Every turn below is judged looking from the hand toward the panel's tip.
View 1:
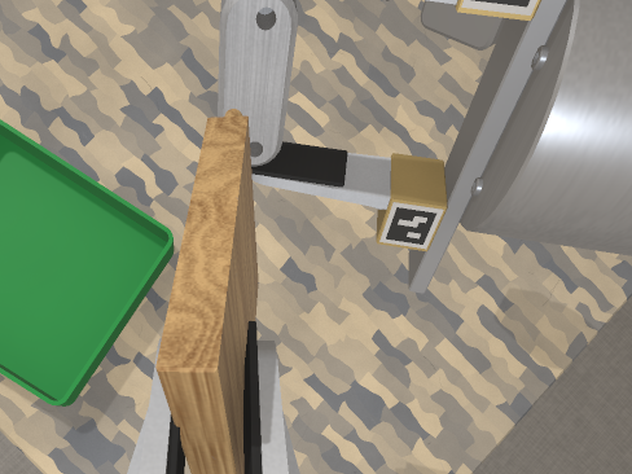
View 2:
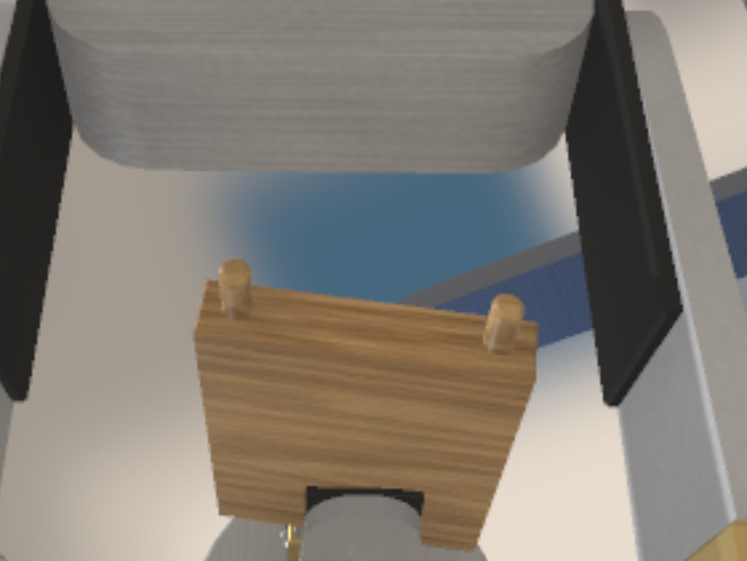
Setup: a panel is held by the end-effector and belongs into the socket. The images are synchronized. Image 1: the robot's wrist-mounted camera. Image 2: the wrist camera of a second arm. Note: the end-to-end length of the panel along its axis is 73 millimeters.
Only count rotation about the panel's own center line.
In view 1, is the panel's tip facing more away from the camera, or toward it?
Away
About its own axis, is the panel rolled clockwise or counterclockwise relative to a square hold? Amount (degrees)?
Counterclockwise, 7°
